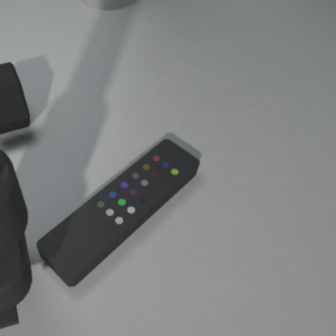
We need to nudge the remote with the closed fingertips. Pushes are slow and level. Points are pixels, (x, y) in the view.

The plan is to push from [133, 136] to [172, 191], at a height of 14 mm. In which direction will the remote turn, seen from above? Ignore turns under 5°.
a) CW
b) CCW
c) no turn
a
